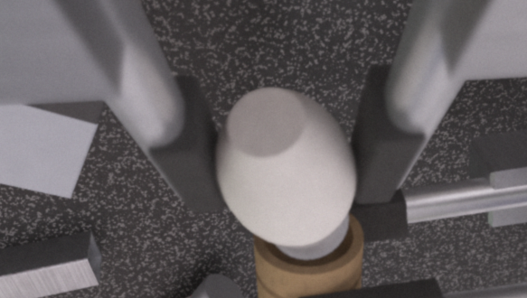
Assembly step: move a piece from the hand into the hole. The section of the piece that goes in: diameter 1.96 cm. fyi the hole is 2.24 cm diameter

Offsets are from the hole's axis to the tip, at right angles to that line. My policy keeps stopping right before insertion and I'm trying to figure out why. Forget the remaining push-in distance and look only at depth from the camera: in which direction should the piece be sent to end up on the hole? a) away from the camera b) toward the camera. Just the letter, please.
a
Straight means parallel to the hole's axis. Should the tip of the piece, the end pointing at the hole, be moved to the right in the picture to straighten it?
No
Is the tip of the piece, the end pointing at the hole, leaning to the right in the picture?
Yes
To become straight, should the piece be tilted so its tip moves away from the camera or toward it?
It should be tilted so its tip moves toward the camera.
